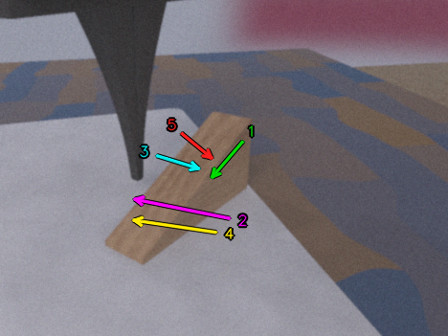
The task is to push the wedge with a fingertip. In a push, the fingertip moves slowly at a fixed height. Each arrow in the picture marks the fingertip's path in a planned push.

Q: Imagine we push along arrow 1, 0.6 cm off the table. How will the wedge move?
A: It slides along with almost no turn.
